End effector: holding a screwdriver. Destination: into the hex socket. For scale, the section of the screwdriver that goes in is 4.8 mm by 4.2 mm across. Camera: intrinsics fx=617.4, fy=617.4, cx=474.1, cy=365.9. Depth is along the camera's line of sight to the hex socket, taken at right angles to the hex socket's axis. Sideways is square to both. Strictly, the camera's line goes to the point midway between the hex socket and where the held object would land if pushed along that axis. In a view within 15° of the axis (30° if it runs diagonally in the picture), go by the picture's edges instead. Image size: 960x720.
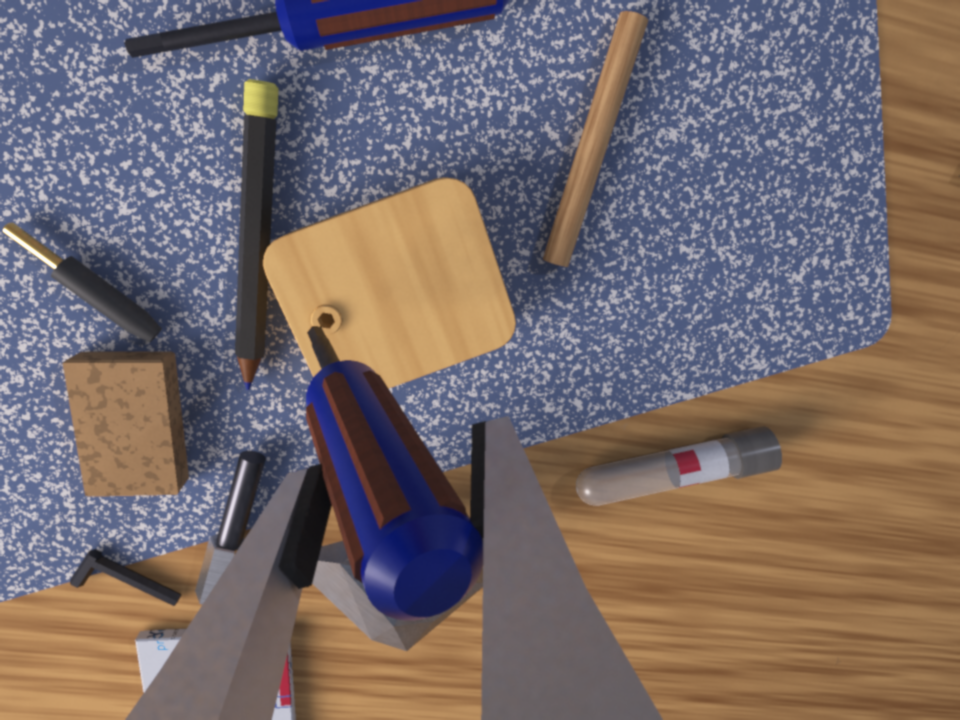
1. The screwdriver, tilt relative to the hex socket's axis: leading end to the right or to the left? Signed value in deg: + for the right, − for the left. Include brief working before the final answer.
Leading end at (315, 333)
50 mm back along its center line: (349, 404)
If it were straight, that would be at (281, 395)
The difference has a component of 64.8 px to the right
At about 5.03 px/mm, that's 64.8 / 5.03 = 12.9 mm
Its back end leans asin(12.9 / 50) = 15° that way, so its leading end points to the left
Answer: -15
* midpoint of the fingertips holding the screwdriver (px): (401, 454)
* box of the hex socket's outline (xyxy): [317, 312, 334, 328]
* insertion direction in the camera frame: [-0.11, -0.30, 0.95]
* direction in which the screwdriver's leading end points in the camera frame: [-0.36, -0.34, 0.87]
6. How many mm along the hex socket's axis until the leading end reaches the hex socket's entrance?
Hard to tell when looking along the axis: probably 0 to 19 mm. A look from the side would help.
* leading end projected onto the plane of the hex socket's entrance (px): (322, 320)
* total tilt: 16°
